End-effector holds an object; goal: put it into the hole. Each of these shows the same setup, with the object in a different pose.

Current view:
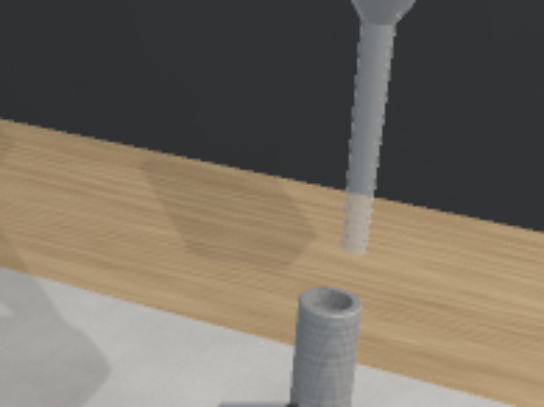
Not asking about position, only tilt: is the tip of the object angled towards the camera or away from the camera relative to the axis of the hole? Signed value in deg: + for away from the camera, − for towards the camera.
-6.1
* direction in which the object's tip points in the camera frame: [-0.14, 0.87, 0.48]

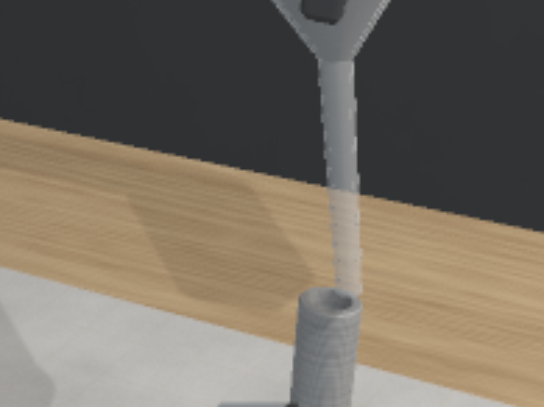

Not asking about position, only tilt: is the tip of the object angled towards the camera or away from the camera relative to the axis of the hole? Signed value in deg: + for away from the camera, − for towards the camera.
-6.4
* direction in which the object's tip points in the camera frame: [0.02, 0.87, 0.49]

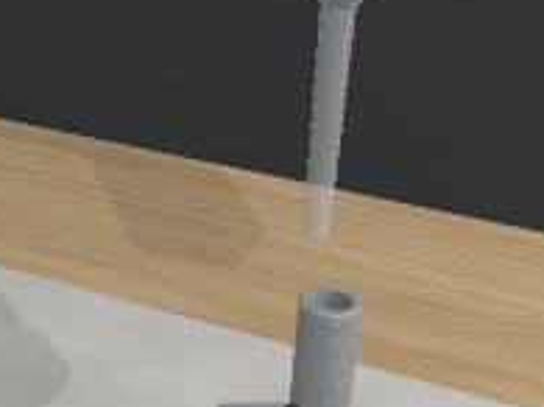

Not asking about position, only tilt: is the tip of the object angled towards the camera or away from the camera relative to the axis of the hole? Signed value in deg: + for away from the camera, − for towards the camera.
-2.0
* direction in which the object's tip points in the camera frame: [-0.14, 0.83, 0.54]
